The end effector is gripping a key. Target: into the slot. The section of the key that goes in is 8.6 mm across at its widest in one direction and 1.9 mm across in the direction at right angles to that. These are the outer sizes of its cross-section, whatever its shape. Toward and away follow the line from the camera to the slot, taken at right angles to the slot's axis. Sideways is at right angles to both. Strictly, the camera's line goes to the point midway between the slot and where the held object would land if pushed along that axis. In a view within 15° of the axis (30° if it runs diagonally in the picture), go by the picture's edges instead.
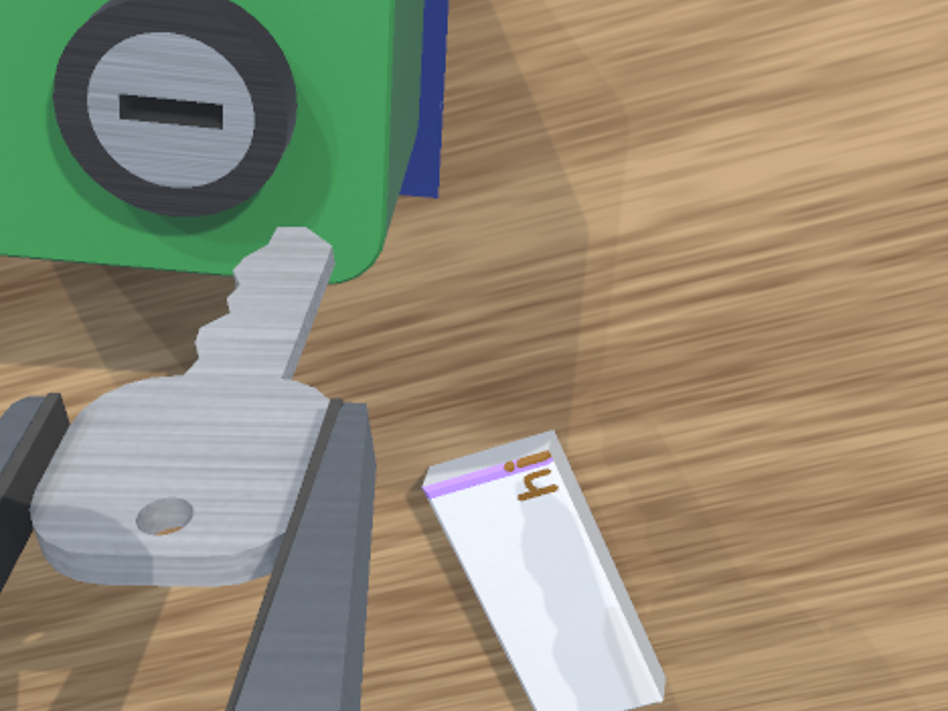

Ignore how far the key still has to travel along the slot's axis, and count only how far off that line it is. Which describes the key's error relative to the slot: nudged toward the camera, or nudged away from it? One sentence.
It's nudged away from the camera.
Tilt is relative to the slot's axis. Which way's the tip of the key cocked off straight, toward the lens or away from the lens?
Toward
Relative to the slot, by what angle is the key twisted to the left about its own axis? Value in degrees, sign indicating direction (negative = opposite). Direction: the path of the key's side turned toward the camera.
+7
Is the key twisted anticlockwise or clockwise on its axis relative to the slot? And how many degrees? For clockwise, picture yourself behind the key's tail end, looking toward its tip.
anticlockwise, 7 degrees
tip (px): [293, 235]
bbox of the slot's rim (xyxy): [118, 93, 223, 129]
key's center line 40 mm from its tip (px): [165, 538]
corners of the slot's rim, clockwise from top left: [118, 93], [223, 104], [223, 129], [119, 118]
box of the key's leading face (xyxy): [277, 226, 309, 244]
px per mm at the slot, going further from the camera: 10.1
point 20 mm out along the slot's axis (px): [112, 192]
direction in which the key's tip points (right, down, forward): [0.01, -0.62, 0.79]
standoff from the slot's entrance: 4.4 mm
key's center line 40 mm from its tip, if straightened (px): [197, 459]
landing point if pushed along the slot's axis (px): [301, 217]
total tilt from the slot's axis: 11 degrees
